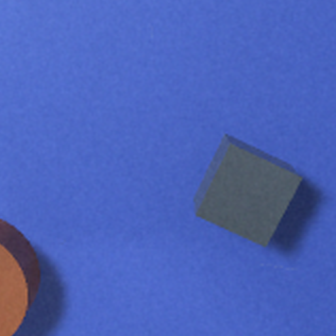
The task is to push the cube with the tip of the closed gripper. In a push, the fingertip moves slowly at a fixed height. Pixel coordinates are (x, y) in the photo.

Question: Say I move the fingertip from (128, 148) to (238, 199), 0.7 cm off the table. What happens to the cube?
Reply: It slides, and turns counterclockwise by about 35° (seen from above).
